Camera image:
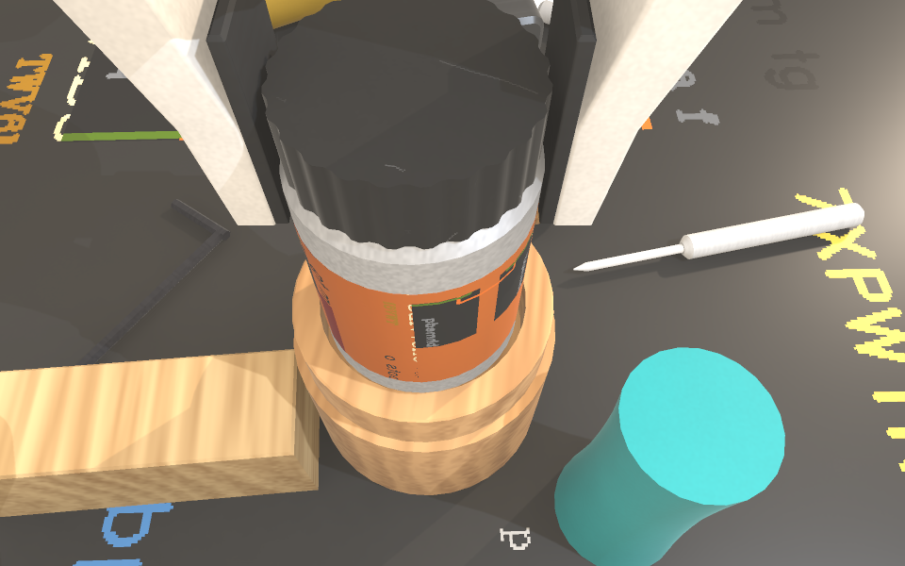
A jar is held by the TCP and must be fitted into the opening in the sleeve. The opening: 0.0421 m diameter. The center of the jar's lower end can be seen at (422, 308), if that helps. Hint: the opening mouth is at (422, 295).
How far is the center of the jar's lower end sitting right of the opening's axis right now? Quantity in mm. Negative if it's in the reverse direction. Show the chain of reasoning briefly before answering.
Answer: Bottom at (422, 308), opening at (422, 295)
Gap along the axis ≈ 0.2 mm
Pushed straight in, it lands at (422, 309)
Its miss has a component of 0.9 px left
Scale that way ≈ 4.93 px/mm
Offset = 0.9 / 4.93 = 0.2 mm
So: -0.2

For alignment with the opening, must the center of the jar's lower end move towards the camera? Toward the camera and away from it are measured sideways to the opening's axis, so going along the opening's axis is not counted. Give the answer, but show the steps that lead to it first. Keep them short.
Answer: Bottom at (422, 308), opening at (422, 295)
Gap along the axis ≈ 0.2 mm
Pushed straight in, it lands at (422, 309)
Its miss has a component of 13.6 px towards the camera
Scale that way ≈ 4.3 px/mm
Offset = 13.6 / 4.3 = 3.2 mm
So: no
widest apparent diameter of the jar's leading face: 165 px
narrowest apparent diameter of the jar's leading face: 144 px
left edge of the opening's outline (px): (319, 302)
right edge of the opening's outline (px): (524, 289)
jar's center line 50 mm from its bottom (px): (411, 131)
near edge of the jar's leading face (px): (427, 386)
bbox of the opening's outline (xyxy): [320, 213, 525, 392]
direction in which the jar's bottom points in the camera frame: [0.00, 0.51, 0.86]
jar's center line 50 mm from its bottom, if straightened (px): (411, 131)
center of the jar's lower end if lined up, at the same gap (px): (422, 295)
